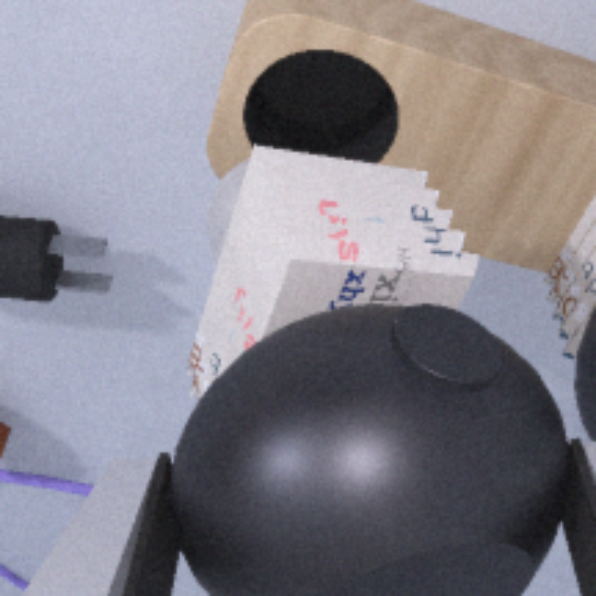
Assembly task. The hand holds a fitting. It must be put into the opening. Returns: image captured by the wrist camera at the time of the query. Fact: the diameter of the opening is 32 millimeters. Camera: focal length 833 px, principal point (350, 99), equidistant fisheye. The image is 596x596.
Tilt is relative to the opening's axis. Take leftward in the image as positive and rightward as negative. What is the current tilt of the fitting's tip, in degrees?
14°
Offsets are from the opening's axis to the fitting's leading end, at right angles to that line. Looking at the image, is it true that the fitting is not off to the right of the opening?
Yes
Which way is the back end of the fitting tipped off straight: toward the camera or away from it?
The back end is tipped toward the camera.
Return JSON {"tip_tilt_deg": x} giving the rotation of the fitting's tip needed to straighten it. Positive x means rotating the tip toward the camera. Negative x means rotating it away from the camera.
{"tip_tilt_deg": 2}
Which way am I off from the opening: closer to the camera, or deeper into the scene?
Deeper into the scene.
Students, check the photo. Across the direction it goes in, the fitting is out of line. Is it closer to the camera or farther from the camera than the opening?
Farther
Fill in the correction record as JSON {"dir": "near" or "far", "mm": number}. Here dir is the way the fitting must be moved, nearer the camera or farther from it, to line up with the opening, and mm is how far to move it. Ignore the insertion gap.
{"dir": "near", "mm": 17.5}
